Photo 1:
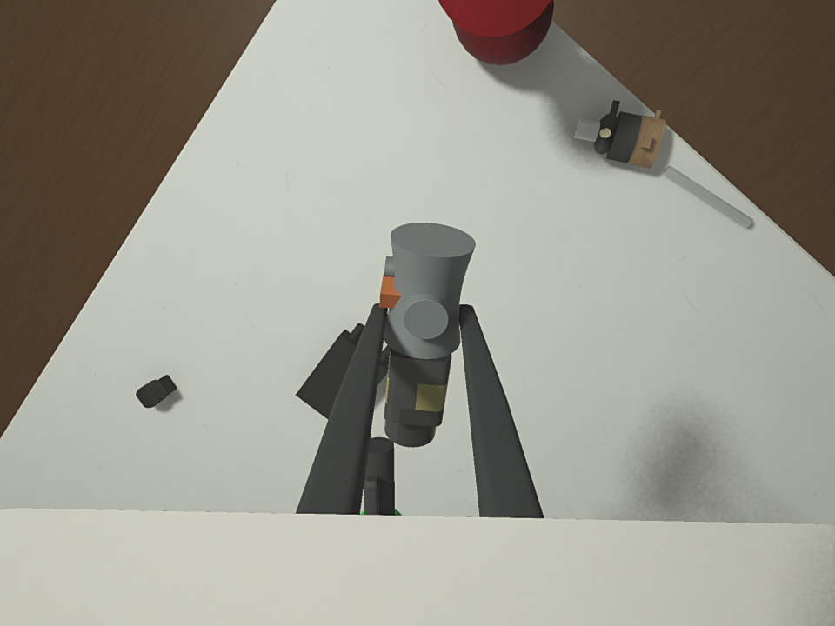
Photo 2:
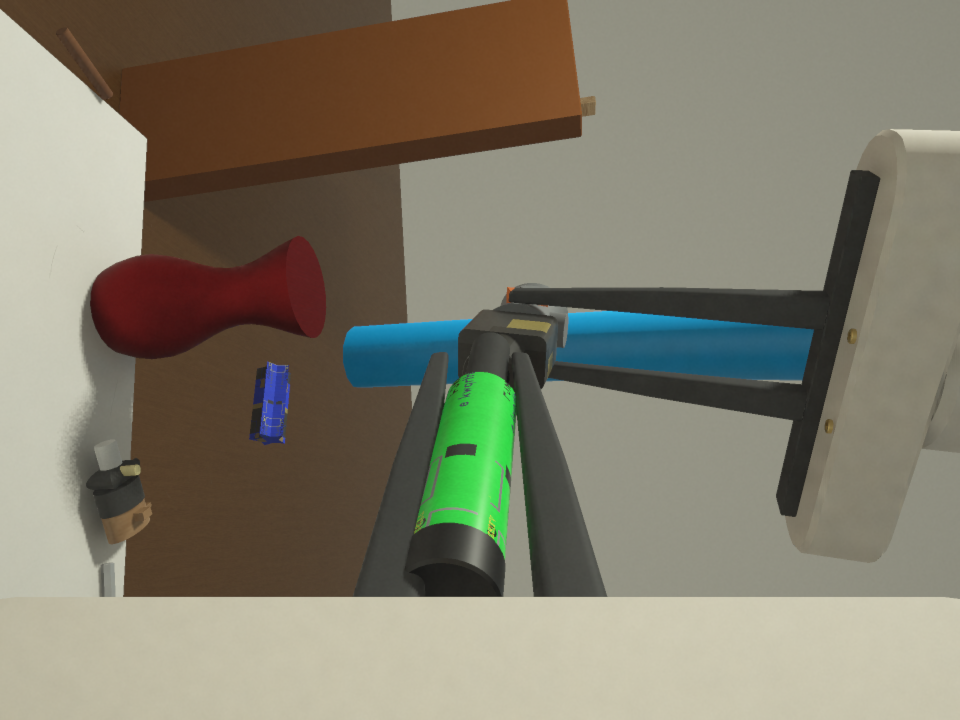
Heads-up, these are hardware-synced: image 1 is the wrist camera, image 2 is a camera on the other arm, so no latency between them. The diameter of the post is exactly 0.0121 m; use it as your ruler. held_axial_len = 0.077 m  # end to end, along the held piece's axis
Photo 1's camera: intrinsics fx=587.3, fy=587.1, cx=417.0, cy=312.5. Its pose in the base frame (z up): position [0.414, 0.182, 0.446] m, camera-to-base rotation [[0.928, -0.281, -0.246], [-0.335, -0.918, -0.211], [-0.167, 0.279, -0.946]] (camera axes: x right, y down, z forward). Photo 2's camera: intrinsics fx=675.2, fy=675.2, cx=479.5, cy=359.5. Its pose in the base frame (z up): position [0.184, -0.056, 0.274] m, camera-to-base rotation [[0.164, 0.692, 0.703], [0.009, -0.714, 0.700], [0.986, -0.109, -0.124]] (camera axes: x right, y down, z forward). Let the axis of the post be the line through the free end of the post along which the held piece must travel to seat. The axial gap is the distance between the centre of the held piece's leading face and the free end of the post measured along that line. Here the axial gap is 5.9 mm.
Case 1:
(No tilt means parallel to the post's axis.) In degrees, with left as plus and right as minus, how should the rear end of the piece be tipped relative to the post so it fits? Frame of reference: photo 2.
+10.6°
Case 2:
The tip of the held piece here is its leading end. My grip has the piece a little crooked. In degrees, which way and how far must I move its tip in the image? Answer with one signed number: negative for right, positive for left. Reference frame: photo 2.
-10.6°
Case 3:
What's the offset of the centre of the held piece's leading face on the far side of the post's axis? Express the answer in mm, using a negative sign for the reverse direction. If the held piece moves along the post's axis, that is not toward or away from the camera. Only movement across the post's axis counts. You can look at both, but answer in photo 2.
+12
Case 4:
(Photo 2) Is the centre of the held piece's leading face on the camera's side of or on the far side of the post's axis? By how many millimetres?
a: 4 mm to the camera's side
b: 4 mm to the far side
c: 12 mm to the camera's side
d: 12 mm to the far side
d
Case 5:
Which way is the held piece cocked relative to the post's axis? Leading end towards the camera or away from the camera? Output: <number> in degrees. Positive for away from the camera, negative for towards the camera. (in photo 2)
-4.5
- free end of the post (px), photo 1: (378, 445)
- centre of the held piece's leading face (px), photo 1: (409, 430)
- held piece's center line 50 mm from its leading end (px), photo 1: (424, 314)
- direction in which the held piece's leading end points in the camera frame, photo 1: [-0.10, 0.88, 0.46]
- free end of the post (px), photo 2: (490, 350)
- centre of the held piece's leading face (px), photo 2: (490, 375)
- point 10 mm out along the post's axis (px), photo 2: (493, 337)
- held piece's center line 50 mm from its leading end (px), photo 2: (520, 331)
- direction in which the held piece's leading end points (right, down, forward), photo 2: [-0.26, 0.33, -0.91]
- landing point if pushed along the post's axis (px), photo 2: (488, 383)
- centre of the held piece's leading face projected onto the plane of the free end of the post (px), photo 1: (409, 444)
